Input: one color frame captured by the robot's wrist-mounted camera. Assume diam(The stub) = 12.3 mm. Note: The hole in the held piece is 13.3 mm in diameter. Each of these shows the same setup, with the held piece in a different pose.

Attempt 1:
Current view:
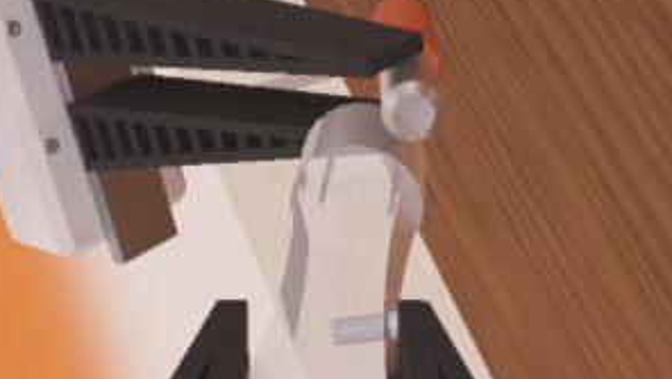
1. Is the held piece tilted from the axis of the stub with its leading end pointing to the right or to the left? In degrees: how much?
right, 5°

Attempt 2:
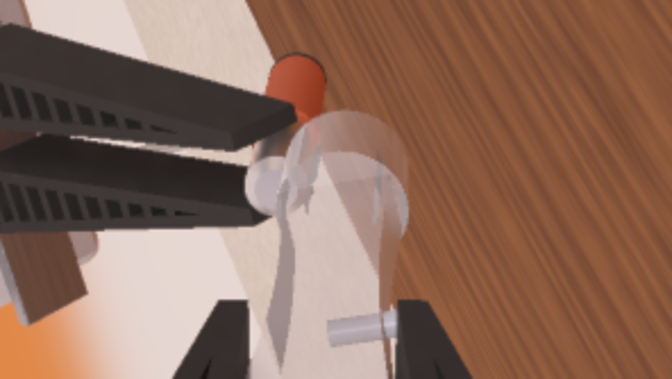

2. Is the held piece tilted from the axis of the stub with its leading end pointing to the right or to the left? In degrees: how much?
right, 1°

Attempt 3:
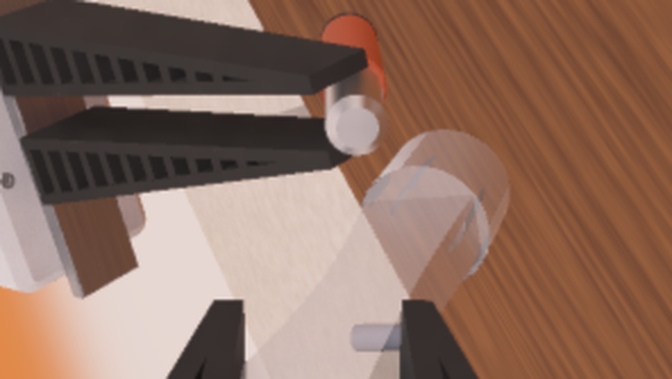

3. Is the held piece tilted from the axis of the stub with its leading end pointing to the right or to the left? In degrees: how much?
right, 20°
